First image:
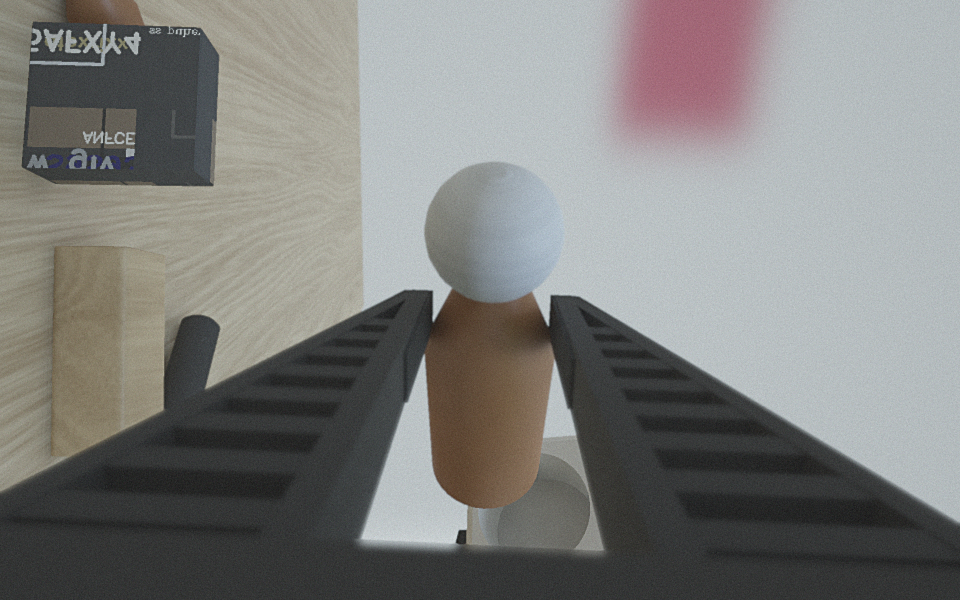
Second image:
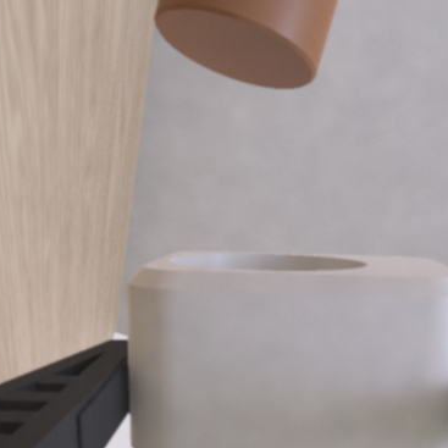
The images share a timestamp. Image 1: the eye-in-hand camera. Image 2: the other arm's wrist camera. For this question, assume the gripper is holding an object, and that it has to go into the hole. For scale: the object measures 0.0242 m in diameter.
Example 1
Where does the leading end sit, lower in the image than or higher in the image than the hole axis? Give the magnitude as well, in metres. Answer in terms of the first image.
higher, 0.002 m
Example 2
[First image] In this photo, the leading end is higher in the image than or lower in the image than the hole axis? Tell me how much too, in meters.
higher, 0.002 m
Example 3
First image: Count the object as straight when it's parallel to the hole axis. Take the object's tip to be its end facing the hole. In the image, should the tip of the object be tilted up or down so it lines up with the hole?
up
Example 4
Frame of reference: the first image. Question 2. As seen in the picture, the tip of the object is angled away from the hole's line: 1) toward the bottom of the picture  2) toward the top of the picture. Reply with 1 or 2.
1
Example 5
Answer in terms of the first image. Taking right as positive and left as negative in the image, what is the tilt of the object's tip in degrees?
-15°
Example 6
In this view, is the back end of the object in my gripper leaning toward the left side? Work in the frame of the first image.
No
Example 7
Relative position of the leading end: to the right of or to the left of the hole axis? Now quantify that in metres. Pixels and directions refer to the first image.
left, 0.005 m
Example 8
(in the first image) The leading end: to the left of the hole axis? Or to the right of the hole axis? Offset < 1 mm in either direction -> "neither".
left
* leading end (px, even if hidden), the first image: [485, 460]
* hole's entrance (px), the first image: [533, 507]
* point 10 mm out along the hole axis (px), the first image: [525, 494]
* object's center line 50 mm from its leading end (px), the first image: [491, 300]
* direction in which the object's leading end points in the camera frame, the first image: [-0.01, 0.72, 0.69]
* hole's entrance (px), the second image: [269, 261]
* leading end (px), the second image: [235, 52]
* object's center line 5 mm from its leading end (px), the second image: [244, 19]
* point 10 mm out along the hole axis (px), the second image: [270, 192]
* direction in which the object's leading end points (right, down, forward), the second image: [-0.28, 0.96, 0.01]
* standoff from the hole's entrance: 0.030 m
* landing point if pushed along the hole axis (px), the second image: [233, 259]
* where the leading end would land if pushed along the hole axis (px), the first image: [512, 500]
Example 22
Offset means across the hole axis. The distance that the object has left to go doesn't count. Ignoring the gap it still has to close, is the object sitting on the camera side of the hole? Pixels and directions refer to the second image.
No
